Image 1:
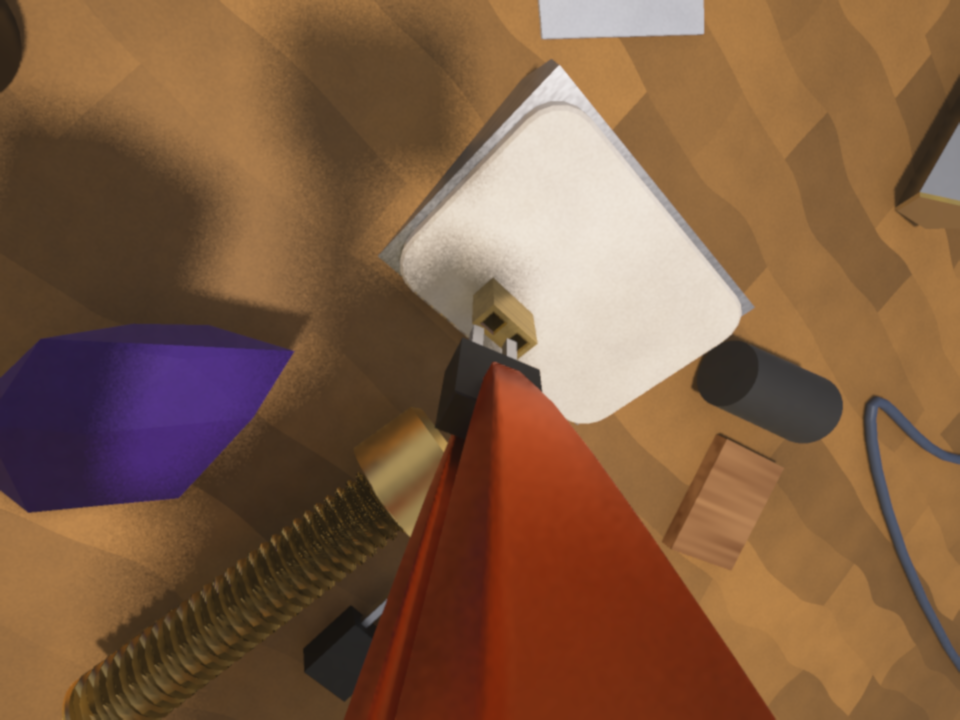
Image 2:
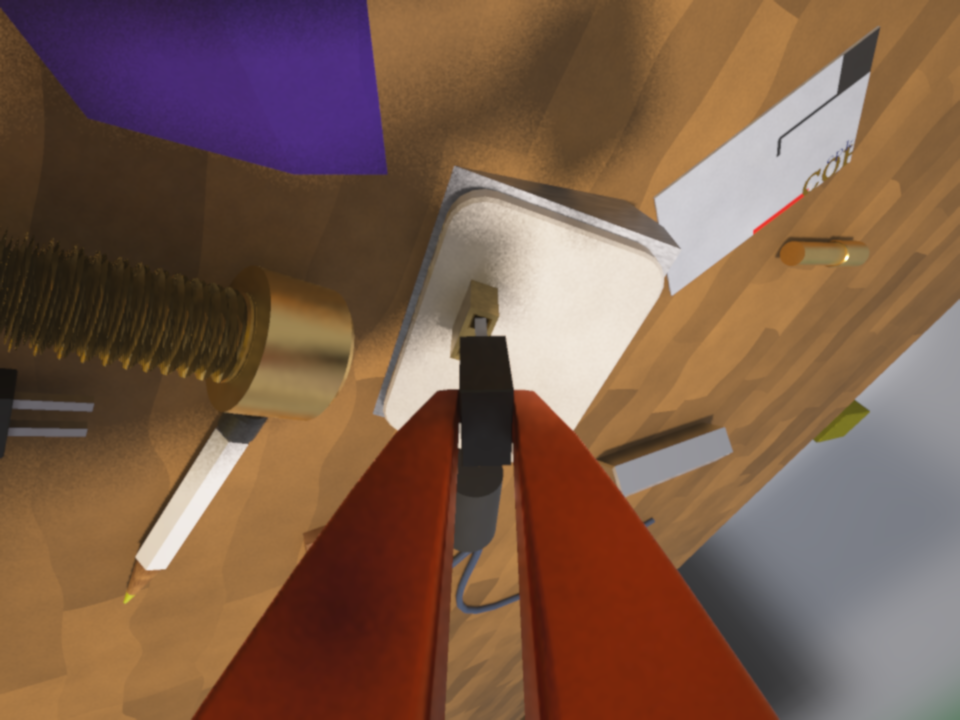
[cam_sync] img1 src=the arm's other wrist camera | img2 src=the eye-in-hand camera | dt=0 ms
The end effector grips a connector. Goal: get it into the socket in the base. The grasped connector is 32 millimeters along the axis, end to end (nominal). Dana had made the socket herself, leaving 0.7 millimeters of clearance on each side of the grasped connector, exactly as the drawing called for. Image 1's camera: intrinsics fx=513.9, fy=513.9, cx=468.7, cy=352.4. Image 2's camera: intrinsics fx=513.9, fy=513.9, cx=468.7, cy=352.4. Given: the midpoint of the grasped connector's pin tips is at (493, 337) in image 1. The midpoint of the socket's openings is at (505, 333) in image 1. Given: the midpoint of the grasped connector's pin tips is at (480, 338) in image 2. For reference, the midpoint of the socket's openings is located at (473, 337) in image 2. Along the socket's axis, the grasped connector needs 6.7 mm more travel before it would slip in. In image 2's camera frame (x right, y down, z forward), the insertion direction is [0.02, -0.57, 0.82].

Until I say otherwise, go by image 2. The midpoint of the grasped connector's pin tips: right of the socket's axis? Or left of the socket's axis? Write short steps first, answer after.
Leading end at (480, 338), socket at (473, 337)
Gap along the axis ≈ 6.7 mm
Pushed straight in, it lands at (480, 323)
Its miss has a component of 6.5 px right
Scale that way ≈ 4.21 px/mm
Offset = 6.5 / 4.21 = 1.5 mm
So: right
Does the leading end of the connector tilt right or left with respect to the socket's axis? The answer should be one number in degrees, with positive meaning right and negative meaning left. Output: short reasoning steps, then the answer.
Leading end at (480, 338)
30 mm back along its center line: (486, 424)
If it were straight, that would be at (480, 431)
The difference has a component of 5.8 px right
At about 5.69 px/mm, that's 5.8 / 5.69 = 1.0 mm
Its back end leans asin(1.0 / 30) = 2° that way, so its leading end points left
So: -2
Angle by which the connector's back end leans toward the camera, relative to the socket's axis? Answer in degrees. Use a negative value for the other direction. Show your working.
If it were straight, the connector would be seen about 33° from end-on
It's seen about 30° from end-on
Its back end leans 33 - 30 = 3° toward the camera, so its leading end points away from the camera
So: 3
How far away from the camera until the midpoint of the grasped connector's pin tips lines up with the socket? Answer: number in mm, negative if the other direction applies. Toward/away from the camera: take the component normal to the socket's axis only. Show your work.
Image 2: leading end at (480, 338), socket at (473, 337)
Image 1: leading end at (493, 337), socket at (505, 333)
Let g be the gap along the axis, d the offset away from image 2's camera, and s the offset to the right in image 2
s ≈ 1.5 mm
In image 2 it looks 0.2 mm out along the axis: 0.54 g + 0.84 d - 0.01 s = 0.2
In image 1 it looks -2.8 mm across the axis (right is positive): 0.86 d + 0.51 s = -2.8
Solving: g = 6.8 mm, d = -4.1 mm
So: 4.1
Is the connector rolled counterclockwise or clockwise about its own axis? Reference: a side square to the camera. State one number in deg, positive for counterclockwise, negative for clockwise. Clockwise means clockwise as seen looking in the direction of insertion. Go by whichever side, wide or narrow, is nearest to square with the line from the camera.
-3
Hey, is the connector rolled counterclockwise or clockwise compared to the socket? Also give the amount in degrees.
counterclockwise, 20°
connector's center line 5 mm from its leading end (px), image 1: (492, 348)
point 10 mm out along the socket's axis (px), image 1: (506, 357)
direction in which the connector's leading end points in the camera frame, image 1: [0.06, -0.52, 0.86]
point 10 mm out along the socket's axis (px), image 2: (473, 362)
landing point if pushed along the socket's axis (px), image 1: (492, 322)
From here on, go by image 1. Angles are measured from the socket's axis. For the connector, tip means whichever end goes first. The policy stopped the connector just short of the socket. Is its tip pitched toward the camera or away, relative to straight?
Its tip is pitched away from the camera.
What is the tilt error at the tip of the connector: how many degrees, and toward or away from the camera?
3° away from the camera
